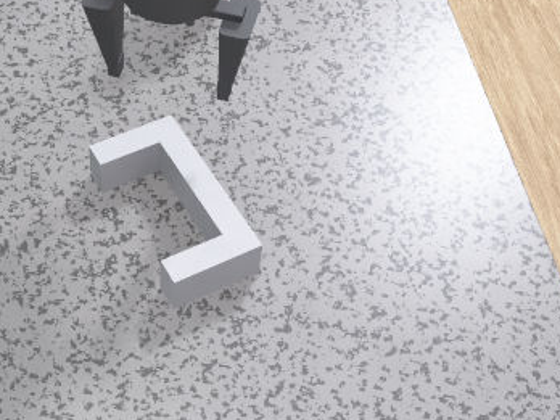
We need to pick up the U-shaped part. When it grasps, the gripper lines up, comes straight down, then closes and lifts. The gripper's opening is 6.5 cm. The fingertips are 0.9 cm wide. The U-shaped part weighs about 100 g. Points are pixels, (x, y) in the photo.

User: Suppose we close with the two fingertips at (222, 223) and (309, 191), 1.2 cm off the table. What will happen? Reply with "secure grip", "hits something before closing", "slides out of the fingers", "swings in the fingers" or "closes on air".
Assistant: hits something before closing
